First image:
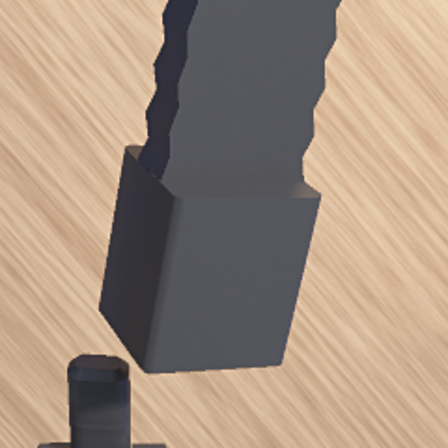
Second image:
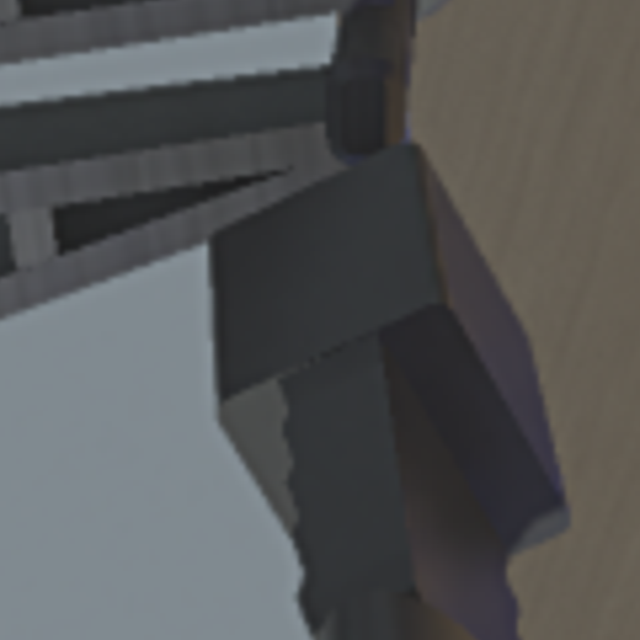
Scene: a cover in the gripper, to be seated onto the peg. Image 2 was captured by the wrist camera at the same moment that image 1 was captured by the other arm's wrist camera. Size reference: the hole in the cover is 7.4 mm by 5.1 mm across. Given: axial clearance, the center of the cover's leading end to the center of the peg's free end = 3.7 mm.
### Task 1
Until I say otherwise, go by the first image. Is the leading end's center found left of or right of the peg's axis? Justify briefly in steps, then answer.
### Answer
Leading end at (187, 337), peg at (98, 361)
Gap along the axis ≈ 3.7 mm
Pushed straight on, it lands at (187, 364)
Its miss has a component of 88.7 px right
Scale that way ≈ 8.9 px/mm
Offset = 88.7 / 8.9 = 10.0 mm
Answer: right
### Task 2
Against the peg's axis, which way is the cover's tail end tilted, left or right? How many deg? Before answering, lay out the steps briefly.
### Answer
Leading end at (187, 337)
30 mm back along its center line: (238, 78)
If it were straight, that would be at (191, 84)
The difference has a component of 49.5 px right
At about 10.1 px/mm, that's 49.5 / 10.1 = 4.9 mm
Its tail end leans asin(4.9 / 30) = 9° that way, so its leading end points left
Answer: right, 9°
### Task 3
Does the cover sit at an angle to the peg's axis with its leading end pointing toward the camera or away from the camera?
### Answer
toward
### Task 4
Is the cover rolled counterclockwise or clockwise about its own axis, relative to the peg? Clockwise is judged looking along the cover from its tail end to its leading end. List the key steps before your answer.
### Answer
Across its leading end, its midline runs from (117, 340) to (254, 333)
Matched to the peg, that would run from (113, 323) to (263, 351)
So it's rolled about 27° counterclockwise
Answer: counterclockwise
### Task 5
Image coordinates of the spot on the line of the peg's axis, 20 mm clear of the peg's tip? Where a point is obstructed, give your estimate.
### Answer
(94, 206)
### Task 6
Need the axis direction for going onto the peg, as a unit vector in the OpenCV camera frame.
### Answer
[0.05, 0.90, 0.44]
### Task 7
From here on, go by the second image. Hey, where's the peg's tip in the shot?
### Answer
(364, 116)
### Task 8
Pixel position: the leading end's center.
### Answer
(369, 292)
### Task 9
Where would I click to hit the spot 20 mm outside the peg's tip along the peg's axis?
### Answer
(348, 223)
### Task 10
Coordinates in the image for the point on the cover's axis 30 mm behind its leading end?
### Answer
(410, 571)
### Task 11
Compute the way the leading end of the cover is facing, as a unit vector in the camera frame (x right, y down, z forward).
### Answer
[-0.04, -0.44, 0.90]
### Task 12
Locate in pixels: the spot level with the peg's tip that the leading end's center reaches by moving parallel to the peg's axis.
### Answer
(372, 271)
